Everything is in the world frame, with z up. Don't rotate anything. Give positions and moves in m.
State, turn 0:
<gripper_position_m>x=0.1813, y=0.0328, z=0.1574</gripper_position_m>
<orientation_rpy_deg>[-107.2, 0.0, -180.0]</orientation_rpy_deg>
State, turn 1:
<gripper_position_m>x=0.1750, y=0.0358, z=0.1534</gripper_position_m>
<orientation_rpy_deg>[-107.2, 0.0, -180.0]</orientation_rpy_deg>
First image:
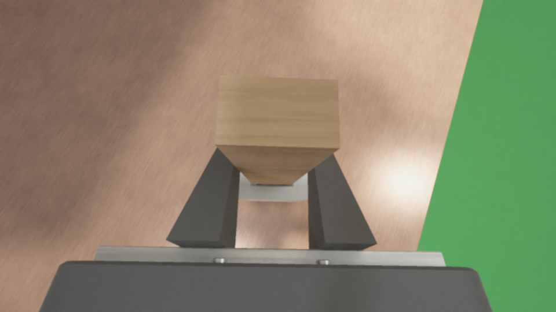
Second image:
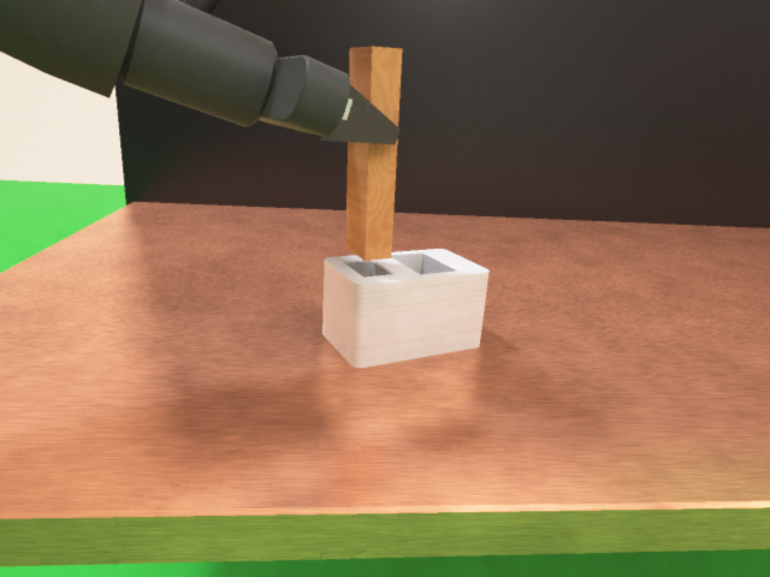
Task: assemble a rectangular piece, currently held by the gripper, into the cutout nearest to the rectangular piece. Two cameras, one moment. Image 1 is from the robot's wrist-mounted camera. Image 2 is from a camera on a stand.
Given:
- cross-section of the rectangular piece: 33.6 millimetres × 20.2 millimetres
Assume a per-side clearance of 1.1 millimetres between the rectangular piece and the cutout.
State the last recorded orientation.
[-107.2, 0.0, -180.0]
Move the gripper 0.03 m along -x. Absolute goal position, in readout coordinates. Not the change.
x=0.1450, y=0.0358, z=0.1534
